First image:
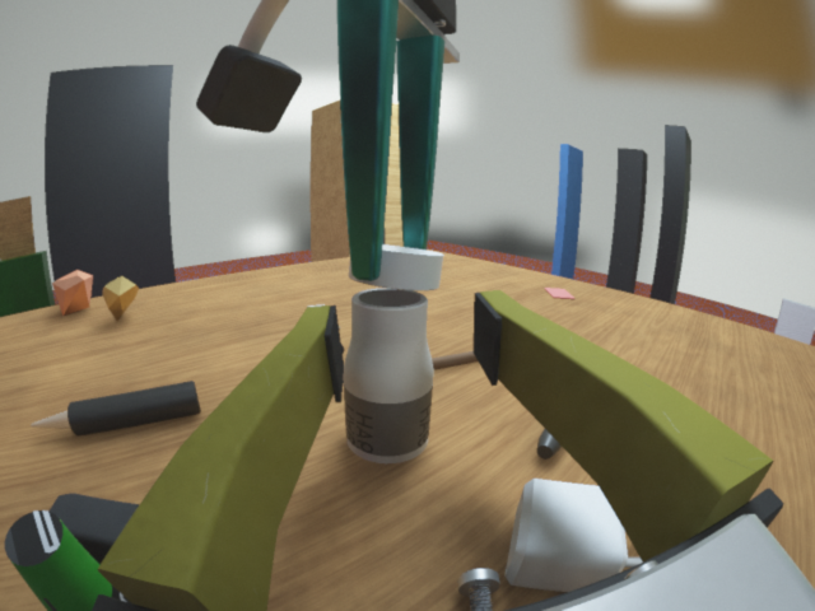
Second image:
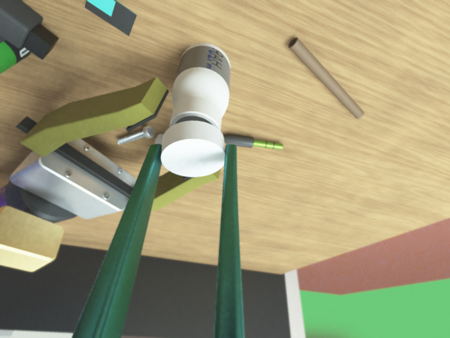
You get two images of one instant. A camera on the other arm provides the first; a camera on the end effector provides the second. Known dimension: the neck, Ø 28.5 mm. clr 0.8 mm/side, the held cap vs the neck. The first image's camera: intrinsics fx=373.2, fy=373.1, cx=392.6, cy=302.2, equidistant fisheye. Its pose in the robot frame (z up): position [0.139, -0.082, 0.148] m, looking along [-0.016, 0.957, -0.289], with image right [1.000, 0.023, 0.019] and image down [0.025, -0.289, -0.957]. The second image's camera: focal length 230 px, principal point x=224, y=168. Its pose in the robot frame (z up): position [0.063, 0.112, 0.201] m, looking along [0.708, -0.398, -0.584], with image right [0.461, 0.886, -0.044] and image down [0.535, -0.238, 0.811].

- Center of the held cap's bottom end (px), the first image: x=393, y=281
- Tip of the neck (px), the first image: x=389, y=297
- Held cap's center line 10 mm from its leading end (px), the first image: x=397, y=254
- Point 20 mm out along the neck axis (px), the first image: x=390, y=243
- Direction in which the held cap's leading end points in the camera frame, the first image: [-0.12, 0.97, 0.20]
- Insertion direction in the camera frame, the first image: [-0.02, 0.96, 0.29]
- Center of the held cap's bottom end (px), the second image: x=193, y=142
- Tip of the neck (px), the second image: x=194, y=132
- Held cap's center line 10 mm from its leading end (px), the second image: x=194, y=156
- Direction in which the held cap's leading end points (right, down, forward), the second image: [-0.08, -0.83, 0.55]
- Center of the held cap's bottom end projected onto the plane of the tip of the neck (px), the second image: x=195, y=134
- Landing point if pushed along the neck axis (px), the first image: x=393, y=297
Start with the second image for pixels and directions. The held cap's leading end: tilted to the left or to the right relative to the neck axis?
Left
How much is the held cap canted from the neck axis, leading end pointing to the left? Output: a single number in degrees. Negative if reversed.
8
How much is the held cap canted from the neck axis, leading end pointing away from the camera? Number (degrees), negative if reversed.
-1
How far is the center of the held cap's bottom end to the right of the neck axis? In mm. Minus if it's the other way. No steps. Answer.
0.4
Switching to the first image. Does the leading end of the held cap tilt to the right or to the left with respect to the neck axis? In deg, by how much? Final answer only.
Left, 6°
